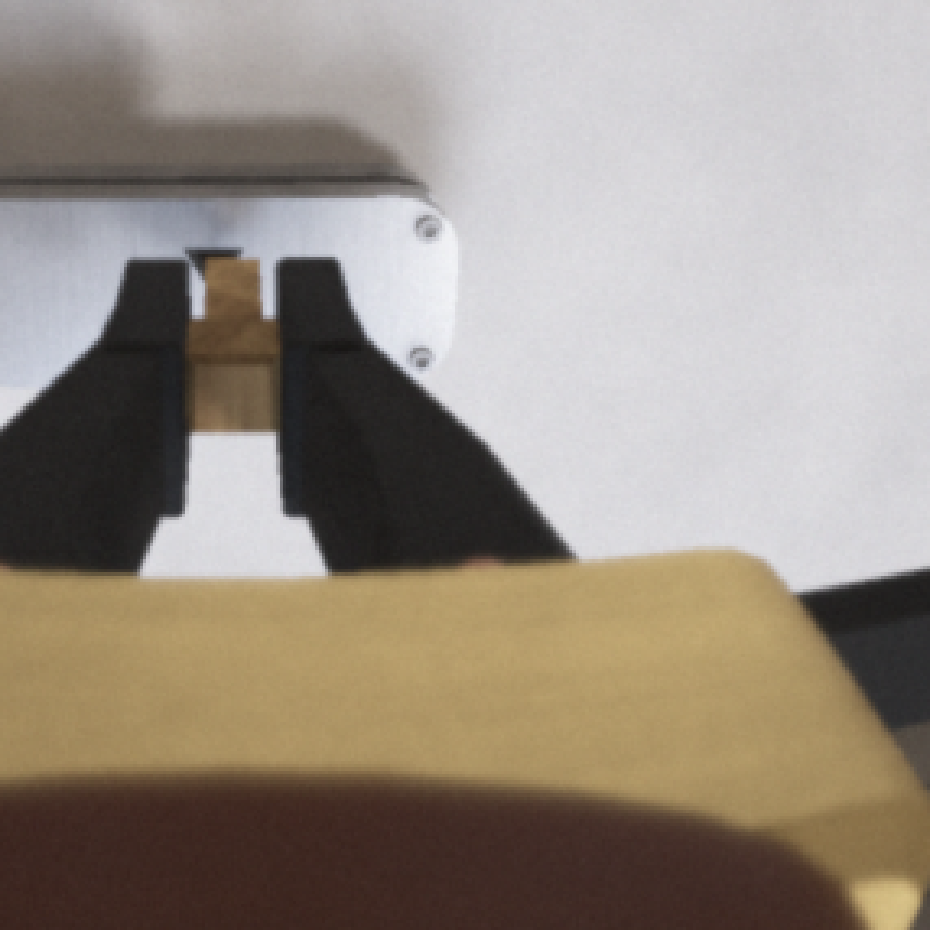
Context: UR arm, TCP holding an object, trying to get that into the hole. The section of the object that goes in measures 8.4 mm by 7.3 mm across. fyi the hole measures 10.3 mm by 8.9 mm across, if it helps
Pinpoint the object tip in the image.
[233, 273]
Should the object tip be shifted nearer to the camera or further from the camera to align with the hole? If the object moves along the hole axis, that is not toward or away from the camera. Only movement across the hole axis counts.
Further
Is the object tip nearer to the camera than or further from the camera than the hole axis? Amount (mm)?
Nearer, 1.6 mm
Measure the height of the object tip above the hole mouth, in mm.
7.8 mm
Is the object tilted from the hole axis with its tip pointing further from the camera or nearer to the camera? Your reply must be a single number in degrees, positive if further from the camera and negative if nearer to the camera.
-0.2
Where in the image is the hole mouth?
[213, 264]
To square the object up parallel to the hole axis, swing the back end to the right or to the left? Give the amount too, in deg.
0.0°
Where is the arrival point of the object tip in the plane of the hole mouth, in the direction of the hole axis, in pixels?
[232, 256]
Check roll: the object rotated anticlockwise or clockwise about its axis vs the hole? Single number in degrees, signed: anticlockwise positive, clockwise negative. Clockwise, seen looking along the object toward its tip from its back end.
0.0
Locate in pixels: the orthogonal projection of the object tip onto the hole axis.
[212, 282]
